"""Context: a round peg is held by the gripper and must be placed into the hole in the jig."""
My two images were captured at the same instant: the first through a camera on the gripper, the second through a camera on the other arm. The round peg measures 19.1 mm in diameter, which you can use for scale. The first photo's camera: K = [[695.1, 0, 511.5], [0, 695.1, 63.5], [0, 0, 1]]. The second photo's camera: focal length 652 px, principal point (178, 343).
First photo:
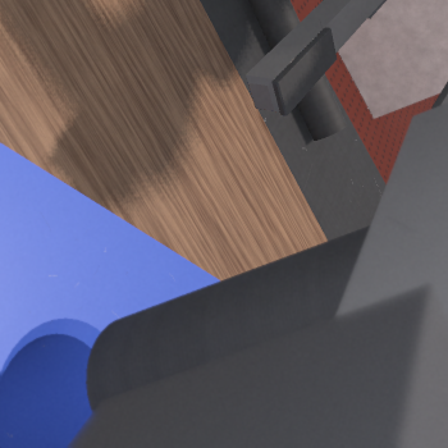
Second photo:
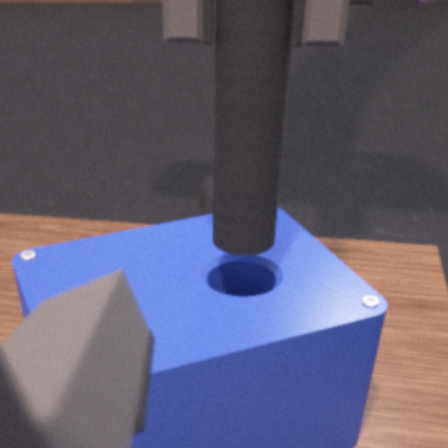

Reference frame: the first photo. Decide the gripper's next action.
It's lined up and straight, so slide it straight in.
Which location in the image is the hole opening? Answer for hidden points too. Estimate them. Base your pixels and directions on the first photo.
(68, 401)
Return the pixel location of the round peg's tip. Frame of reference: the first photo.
(134, 378)
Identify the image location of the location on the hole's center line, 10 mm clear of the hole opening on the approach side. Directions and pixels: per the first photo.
(123, 382)
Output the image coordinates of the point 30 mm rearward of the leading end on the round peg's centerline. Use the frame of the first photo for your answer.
(307, 316)
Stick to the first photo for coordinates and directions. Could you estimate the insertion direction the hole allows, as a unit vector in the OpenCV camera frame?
[-0.93, 0.36, 0.11]
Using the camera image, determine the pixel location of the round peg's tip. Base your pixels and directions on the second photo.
(243, 239)
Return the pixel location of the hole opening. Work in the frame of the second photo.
(241, 274)
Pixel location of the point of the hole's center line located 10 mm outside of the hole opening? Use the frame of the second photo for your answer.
(243, 246)
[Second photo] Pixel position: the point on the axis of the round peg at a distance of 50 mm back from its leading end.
(252, 68)
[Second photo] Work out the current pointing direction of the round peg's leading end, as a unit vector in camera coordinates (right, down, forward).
[0.02, 0.79, 0.61]
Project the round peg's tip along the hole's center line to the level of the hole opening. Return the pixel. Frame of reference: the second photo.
(241, 273)
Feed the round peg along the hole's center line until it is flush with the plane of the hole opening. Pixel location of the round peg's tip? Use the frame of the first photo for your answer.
(68, 402)
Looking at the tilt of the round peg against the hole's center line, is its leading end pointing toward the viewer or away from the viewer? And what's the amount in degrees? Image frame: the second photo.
0°
